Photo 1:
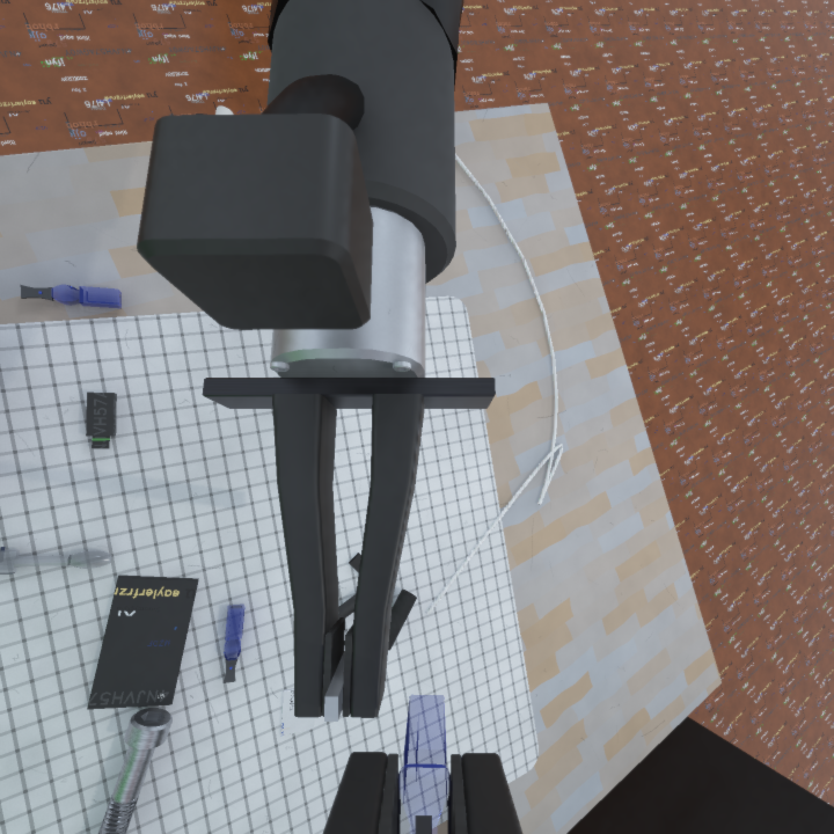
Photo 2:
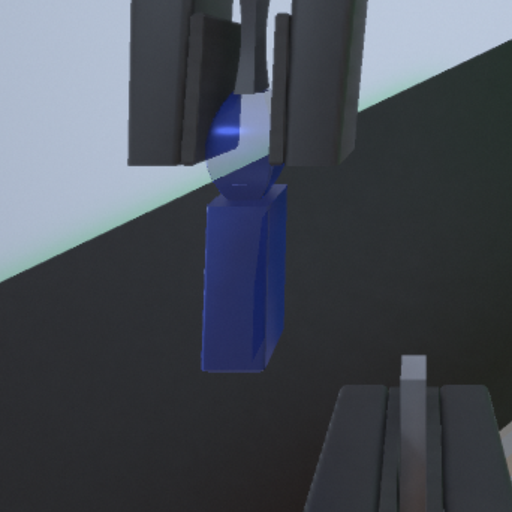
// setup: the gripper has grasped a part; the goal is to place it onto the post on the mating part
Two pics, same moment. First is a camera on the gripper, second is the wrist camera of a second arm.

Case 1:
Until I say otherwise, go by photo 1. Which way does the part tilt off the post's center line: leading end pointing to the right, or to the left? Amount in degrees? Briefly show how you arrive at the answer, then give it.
Leading end at (426, 718)
30 mm back along its center line: (424, 813)
If it were straight, that would be at (424, 821)
The difference has a component of 1.7 px to the left
At about 5.6 px/mm, that's 1.7 / 5.6 = 0.3 mm
Its rear end leans asin(0.3 / 30) = 1° that way, so its leading end points to the right
Final answer: 1° right
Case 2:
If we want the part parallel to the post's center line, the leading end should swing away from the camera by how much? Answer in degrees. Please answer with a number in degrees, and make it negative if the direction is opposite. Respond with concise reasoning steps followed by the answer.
Leading end at (426, 718)
30 mm back along its center line: (424, 813)
If it were straight, that would be at (424, 821)
The difference has a component of 7.8 px nearer to the camera
At about 5.87 px/mm, that's 7.8 / 5.87 = 1.3 mm
Its rear end leans asin(1.3 / 30) = 2° that way, so its leading end points further from the camera
Final answer: -2
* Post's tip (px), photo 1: (331, 709)
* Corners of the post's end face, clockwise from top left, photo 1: (324, 696), (338, 696), (337, 721), (324, 721)
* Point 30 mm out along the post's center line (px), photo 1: (294, 806)
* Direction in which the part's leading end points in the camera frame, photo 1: [0.02, 0.11, 0.99]
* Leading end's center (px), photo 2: (244, 349)
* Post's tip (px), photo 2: (413, 366)
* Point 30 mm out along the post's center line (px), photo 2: (414, 145)
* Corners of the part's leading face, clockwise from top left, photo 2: (228, 328), (284, 328), (264, 373), (199, 372)
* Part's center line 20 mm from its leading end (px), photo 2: (249, 203)
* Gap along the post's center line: 1.9 mm
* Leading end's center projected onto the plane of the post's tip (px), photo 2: (244, 363)
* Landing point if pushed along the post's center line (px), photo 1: (426, 713)
